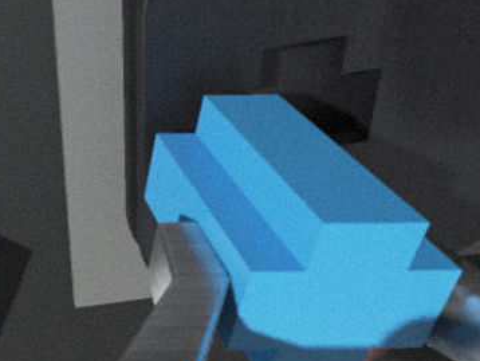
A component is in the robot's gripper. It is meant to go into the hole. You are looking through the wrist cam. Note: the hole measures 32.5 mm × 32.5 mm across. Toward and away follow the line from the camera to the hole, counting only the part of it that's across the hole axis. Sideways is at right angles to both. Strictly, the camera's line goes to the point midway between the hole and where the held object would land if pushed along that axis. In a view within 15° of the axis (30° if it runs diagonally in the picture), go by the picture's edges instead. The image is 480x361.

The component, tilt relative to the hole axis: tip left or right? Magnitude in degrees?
0°
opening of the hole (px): [295, 117]
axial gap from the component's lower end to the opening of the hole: 8.1 mm
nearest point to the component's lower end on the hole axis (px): [312, 133]
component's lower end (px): [223, 165]
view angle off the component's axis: 34°
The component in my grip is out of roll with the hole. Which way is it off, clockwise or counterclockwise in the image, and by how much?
Clockwise, by 10°.
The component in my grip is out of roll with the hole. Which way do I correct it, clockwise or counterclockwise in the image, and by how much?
Counterclockwise, by 10°.
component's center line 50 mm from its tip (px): [339, 311]
